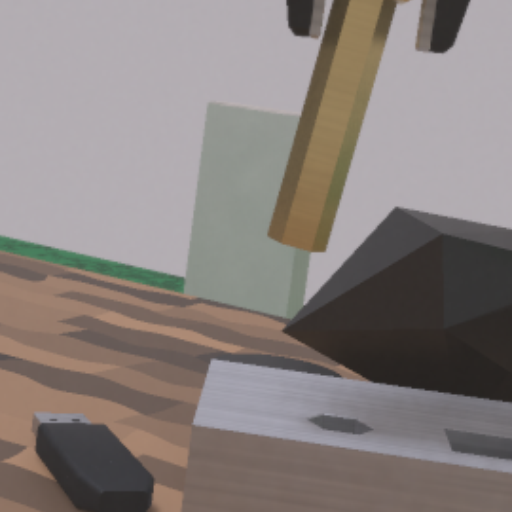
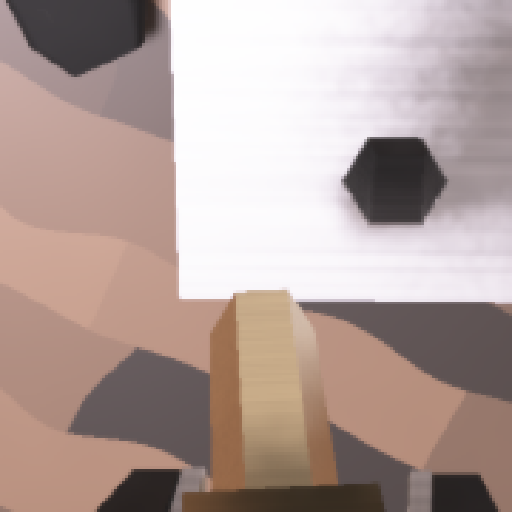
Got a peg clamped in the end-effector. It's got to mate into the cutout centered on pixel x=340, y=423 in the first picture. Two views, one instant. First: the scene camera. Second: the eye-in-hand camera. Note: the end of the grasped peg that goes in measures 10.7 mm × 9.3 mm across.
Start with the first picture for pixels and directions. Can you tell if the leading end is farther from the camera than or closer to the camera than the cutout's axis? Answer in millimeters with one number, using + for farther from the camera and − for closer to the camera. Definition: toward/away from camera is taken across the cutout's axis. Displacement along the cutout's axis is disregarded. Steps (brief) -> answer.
The first picture: leading end at (296, 244), cutout at (340, 423)
The second picture: leading end at (262, 332), cutout at (394, 181)
Let g be the gap along the axis, d the offset away from the first picture's camera, and s the offset to the right in the first picture
s ≈ -12.4 mm
In the first picture it looks 29.9 mm out along the axis: 0.97 g + 0.26 d + 0.01 s = 29.9
In the second picture it looks 16.6 mm out along the axis: 0.33 g - 0.94 d - 0.04 s = 16.6
Solving: g = 32.5 mm, d = -5.7 mm
Answer: -5.7
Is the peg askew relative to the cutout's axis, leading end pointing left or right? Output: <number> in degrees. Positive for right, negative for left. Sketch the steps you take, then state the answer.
Leading end at (296, 244)
30 mm back along its center line: (342, 79)
If it were straight, that would be at (319, 75)
The difference has a component of 23.8 px right
At about 5.78 px/mm, that's 23.8 / 5.78 = 4.1 mm
Its rear end leans asin(4.1 / 30) = 8° that way, so its leading end points left
Answer: -8
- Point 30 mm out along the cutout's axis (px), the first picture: (364, 263)
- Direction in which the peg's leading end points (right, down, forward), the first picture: [-0.25, 0.96, 0.15]
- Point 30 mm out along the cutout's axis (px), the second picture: (386, 277)
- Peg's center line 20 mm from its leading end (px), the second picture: (269, 421)
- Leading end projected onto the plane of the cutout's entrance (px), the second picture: (290, 221)
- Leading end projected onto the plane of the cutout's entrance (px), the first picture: (271, 420)
